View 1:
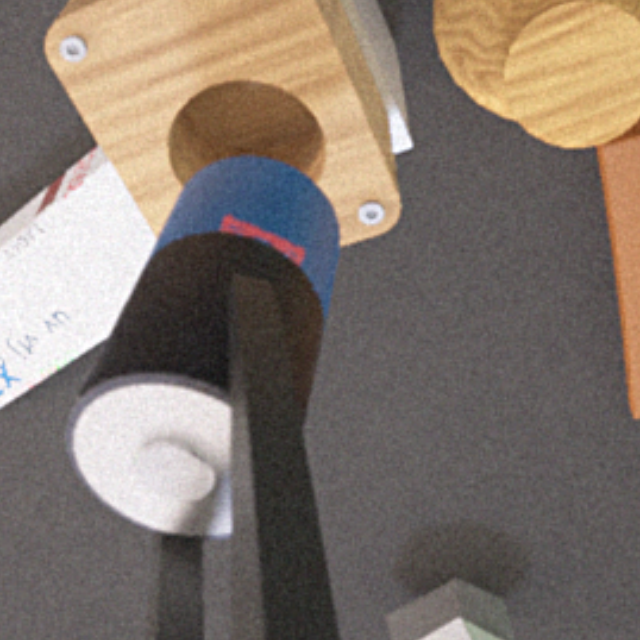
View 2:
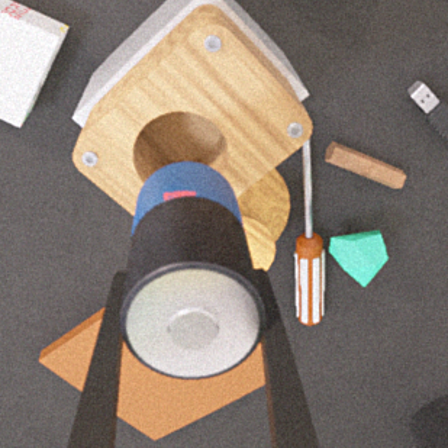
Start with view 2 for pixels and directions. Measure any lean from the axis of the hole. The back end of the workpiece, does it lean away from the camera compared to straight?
No

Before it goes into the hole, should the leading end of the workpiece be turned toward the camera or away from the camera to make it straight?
toward

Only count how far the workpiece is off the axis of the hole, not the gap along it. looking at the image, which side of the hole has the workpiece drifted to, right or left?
right

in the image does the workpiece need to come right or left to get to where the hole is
left

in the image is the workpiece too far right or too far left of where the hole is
too far right

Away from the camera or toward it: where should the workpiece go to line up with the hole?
Toward it
